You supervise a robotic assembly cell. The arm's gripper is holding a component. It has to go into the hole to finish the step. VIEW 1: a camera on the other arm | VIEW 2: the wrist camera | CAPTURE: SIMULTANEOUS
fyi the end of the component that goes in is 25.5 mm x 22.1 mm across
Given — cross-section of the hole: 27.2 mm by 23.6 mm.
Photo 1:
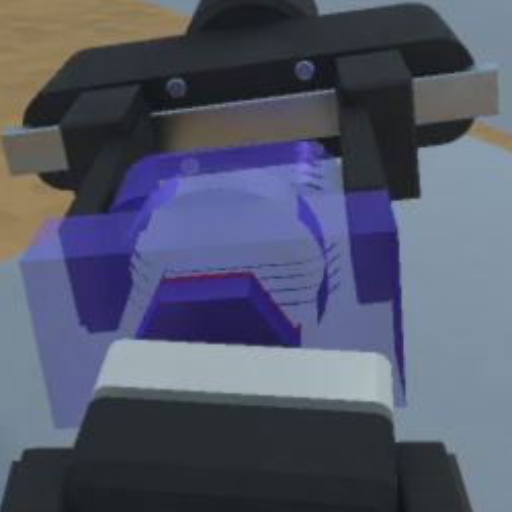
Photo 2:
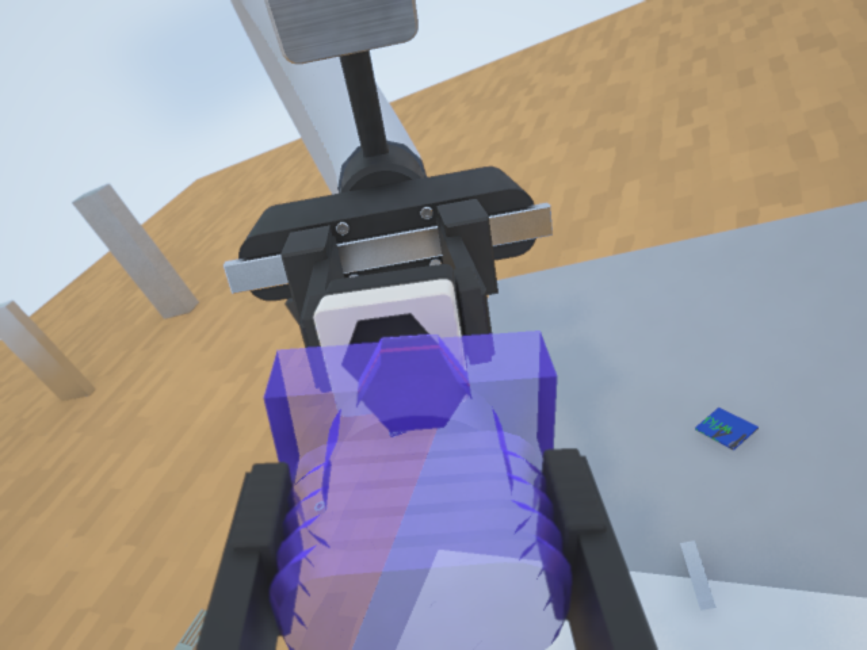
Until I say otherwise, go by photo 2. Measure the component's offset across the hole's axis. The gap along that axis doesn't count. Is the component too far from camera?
No
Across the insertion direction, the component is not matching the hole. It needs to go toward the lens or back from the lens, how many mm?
Back from the lens, 3.7 mm.
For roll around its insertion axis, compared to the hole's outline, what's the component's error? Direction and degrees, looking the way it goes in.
Clockwise 6°
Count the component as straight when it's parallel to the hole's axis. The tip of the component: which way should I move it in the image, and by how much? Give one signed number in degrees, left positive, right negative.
-5°
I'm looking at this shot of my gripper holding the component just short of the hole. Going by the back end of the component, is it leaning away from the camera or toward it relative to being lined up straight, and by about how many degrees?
Away from the camera, 5°
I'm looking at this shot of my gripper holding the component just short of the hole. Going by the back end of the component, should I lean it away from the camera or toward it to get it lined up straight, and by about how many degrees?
Toward the camera, 5°
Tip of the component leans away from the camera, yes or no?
No
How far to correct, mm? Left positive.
5.5 mm
